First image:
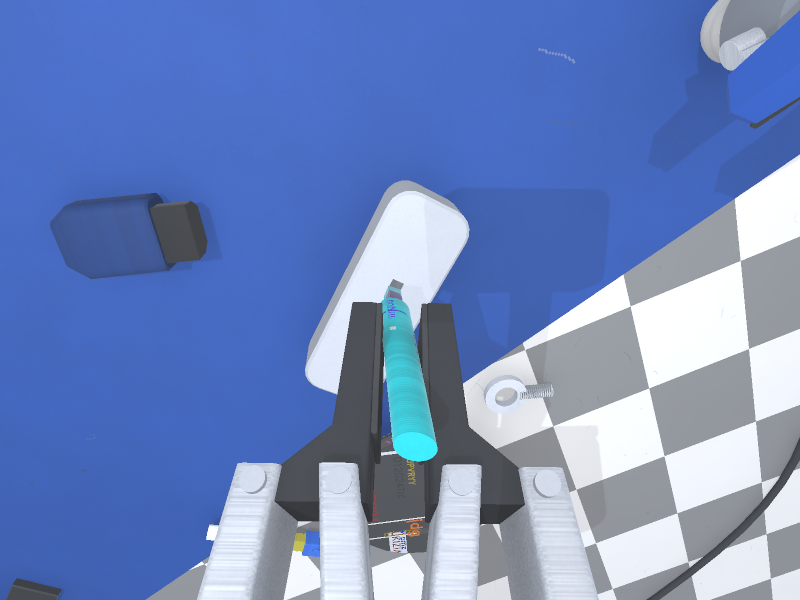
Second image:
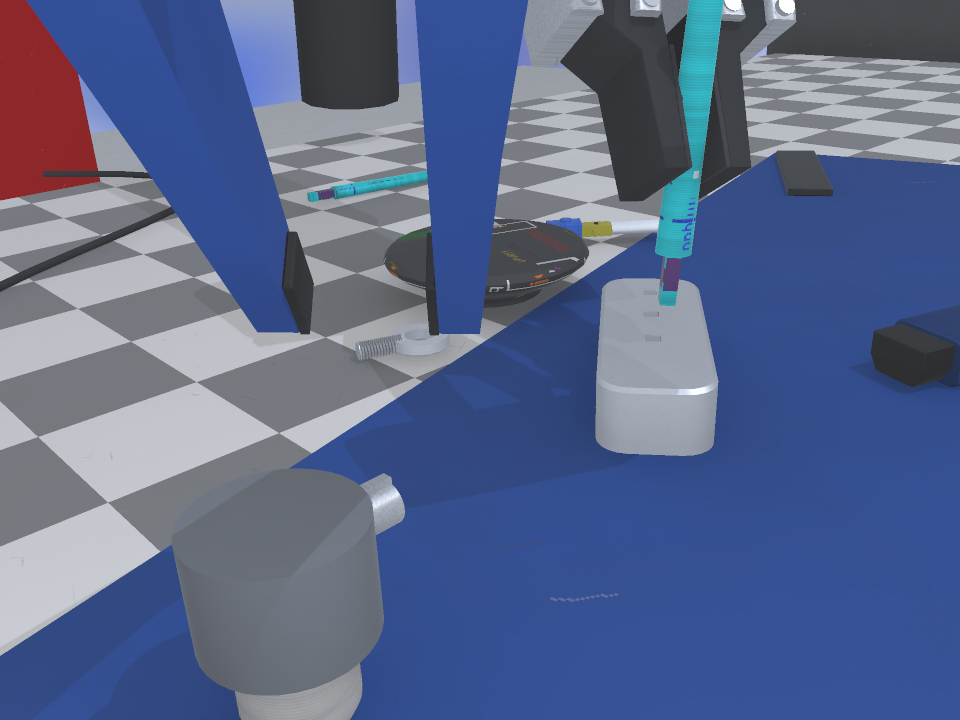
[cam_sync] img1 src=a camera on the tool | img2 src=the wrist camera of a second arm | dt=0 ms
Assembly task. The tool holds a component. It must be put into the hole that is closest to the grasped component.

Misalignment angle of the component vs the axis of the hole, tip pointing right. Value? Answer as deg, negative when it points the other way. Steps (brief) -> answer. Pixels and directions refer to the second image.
Tip at (666, 302)
50 mm back along its center line: (692, 107)
If it were straight, that would be at (675, 104)
The difference has a component of 16.3 px right
At about 4.36 px/mm, that's 16.3 / 4.36 = 3.7 mm
Its rear end leans asin(3.7 / 50) = 4° that way, so its tip points left
=> -4

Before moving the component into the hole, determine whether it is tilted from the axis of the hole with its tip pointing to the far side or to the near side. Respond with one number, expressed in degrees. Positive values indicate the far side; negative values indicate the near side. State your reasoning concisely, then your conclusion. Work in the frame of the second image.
Tip at (666, 302)
50 mm back along its center line: (692, 107)
If it were straight, that would be at (675, 104)
The difference has a component of 2.3 px to the near side
At about 0.69 px/mm, that's 2.3 / 0.69 = 3.3 mm
Its rear end leans asin(3.3 / 50) = 4° that way, so its tip points to the far side
=> 4

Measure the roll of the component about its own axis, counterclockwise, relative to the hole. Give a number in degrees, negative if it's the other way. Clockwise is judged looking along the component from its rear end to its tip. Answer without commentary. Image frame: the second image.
5

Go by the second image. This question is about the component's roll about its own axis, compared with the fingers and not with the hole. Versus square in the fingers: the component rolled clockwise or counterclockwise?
clockwise

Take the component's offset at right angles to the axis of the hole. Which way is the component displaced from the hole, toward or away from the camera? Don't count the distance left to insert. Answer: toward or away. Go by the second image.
toward
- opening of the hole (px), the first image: (395, 286)
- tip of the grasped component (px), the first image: (392, 293)
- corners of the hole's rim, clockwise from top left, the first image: (393, 278), (404, 283), (398, 294), (387, 289)
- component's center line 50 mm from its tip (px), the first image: (403, 369)
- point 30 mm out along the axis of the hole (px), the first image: (405, 329)
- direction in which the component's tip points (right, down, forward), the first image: [-0.07, -0.34, 0.94]
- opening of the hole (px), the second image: (652, 338)
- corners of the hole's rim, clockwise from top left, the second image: (644, 335), (660, 335), (661, 341), (644, 341)
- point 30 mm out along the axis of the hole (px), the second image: (657, 228)
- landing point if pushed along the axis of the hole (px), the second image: (664, 340)
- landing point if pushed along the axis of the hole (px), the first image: (389, 280)

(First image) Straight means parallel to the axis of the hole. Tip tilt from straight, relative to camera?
6° away from the camera.

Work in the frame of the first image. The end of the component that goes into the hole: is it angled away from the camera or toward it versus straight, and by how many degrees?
Away from the camera, 6°
